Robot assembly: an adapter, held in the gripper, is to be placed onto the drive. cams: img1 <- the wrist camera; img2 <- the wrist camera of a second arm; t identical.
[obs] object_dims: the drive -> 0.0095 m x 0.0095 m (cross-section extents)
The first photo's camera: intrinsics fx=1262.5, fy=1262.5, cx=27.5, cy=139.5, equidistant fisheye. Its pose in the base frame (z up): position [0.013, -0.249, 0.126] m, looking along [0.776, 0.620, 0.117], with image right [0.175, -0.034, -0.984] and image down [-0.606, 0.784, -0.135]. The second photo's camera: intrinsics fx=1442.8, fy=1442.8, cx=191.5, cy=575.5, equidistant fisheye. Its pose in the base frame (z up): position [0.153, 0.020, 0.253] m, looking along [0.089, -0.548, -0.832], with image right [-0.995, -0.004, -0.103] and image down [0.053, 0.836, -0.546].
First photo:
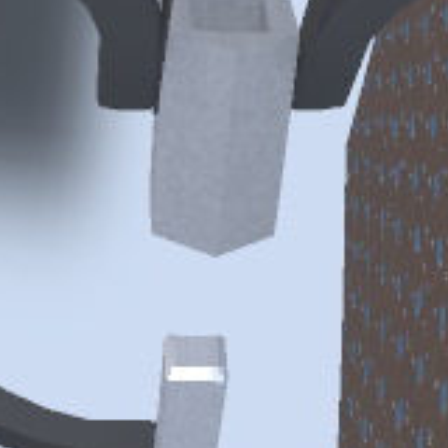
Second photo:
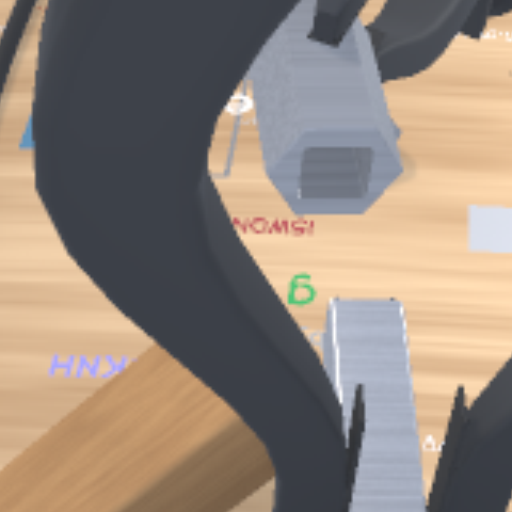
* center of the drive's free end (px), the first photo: [196, 351]
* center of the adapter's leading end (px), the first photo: [210, 214]
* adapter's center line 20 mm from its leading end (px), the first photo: [221, 92]
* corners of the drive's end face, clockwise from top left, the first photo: [170, 332], [220, 333], [223, 370], [171, 369]
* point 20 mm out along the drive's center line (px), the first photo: [207, 256]
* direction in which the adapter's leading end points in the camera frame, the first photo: [0.01, 0.83, 0.55]
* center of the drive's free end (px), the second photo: [361, 315]
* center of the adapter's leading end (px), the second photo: [335, 173]
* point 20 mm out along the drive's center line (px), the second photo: [350, 205]
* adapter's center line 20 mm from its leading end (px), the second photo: [316, 82]
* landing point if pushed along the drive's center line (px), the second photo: [348, 315]
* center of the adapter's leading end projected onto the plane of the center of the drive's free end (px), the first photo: [196, 343]
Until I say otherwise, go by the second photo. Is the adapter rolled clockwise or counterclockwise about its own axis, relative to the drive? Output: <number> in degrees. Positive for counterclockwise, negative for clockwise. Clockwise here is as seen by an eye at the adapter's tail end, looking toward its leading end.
0.5
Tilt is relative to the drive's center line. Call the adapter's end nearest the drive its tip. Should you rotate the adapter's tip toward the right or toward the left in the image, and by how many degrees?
Toward the left, 4.2°
